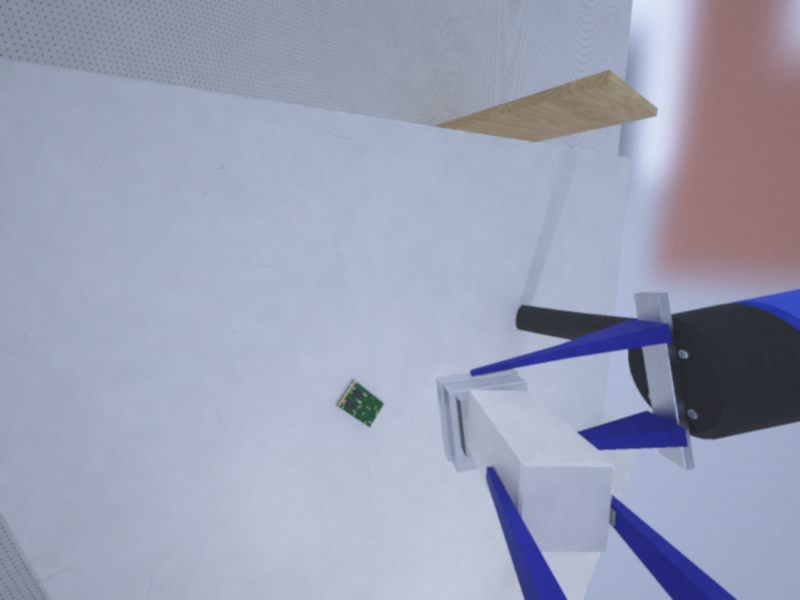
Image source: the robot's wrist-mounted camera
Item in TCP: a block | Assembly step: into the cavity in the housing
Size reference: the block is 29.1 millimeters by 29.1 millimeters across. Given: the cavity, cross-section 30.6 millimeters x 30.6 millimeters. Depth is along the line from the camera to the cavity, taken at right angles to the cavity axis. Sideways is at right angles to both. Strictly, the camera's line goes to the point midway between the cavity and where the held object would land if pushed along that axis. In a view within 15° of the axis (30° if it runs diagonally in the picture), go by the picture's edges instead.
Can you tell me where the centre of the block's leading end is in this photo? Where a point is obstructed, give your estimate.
[495, 417]
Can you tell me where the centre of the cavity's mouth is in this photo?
[492, 426]
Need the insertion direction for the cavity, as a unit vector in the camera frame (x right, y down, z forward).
[-0.09, -0.03, 1.00]
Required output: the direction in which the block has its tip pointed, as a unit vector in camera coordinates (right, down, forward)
[-0.03, -0.06, 1.00]
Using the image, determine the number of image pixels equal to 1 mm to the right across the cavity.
1.9
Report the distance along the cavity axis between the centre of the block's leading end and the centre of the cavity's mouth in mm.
4 mm
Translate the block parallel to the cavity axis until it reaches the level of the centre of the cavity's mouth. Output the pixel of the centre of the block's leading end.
[492, 414]
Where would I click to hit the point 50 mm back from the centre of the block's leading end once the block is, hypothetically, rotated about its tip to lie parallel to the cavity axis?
[551, 473]
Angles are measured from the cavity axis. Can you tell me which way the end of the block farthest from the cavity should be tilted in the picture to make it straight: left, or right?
Right
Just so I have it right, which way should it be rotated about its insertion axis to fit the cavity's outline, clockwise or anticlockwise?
Anticlockwise
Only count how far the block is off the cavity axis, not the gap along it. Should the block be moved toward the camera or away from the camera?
away from the camera
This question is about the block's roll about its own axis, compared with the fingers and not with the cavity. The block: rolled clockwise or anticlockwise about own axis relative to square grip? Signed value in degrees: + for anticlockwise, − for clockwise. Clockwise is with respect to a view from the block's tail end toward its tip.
0
